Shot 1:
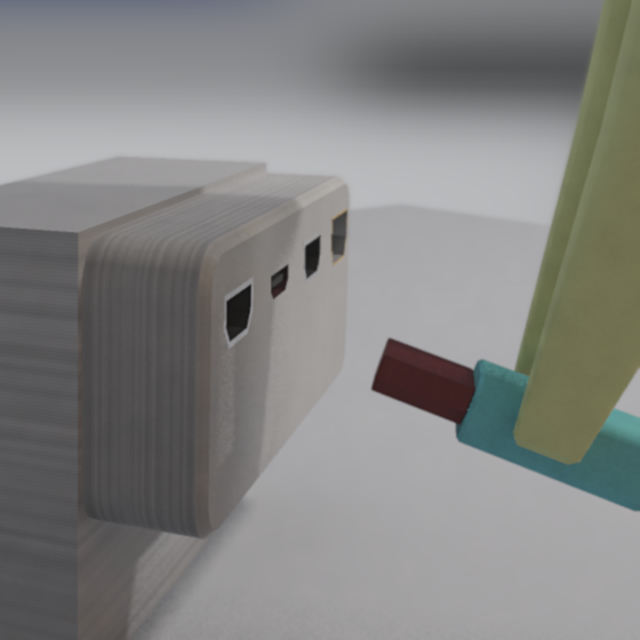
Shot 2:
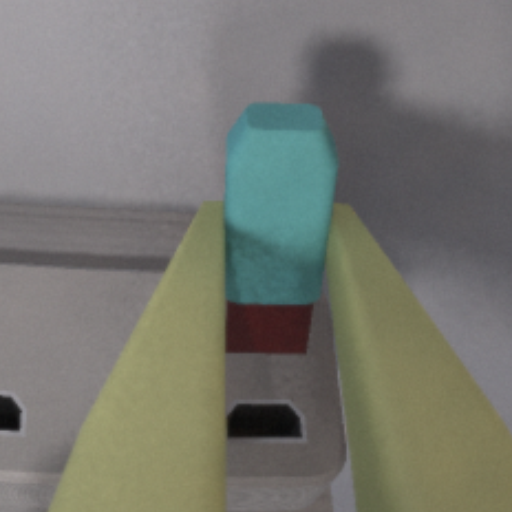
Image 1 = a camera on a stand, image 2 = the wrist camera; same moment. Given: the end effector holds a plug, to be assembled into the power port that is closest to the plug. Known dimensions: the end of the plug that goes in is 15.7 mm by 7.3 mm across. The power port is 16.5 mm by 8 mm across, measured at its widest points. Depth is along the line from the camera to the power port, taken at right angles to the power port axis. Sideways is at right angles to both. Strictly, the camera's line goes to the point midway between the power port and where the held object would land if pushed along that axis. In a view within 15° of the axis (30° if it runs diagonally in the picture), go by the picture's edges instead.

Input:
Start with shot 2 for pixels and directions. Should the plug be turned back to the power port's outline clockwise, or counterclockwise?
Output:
counterclockwise
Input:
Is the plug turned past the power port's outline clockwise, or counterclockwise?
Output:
clockwise
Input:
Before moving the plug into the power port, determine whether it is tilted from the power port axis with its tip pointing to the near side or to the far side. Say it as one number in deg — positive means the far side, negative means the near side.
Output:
-13
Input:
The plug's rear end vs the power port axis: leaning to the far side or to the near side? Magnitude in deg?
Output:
13° to the far side
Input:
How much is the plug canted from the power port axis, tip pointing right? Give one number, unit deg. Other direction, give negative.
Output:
13
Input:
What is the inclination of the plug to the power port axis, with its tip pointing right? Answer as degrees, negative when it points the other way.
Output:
13
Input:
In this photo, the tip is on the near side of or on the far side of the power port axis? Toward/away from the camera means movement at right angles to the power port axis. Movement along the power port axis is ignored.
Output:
Far side
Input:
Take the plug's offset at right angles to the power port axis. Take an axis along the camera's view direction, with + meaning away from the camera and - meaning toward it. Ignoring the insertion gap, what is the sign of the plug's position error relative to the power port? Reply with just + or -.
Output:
+
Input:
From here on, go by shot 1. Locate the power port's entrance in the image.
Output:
(238, 313)
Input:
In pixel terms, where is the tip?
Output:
(379, 364)
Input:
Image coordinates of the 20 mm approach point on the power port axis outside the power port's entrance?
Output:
(349, 324)
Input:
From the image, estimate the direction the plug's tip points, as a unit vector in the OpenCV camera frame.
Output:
[-0.90, -0.33, 0.28]
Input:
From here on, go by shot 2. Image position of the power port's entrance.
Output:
(263, 421)
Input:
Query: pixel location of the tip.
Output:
(265, 340)
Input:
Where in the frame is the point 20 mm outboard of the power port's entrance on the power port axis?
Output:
(282, 385)
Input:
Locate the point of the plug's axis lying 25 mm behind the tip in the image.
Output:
(273, 242)
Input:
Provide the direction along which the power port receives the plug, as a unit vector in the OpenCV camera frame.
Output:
[-0.17, 0.61, 0.77]
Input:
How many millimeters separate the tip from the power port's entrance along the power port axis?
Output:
25 mm
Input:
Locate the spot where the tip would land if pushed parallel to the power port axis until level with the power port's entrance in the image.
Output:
(244, 389)
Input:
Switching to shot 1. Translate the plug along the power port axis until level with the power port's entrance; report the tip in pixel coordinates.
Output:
(243, 349)
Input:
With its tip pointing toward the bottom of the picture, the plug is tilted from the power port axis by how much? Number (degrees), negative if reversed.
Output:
-15
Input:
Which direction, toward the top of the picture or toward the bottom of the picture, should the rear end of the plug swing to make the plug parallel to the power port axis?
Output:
Up
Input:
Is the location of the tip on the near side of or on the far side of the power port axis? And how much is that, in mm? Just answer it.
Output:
6 mm to the far side
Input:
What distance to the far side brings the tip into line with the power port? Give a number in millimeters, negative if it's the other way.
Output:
-6
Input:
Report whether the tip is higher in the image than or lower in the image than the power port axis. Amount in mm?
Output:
6 mm lower
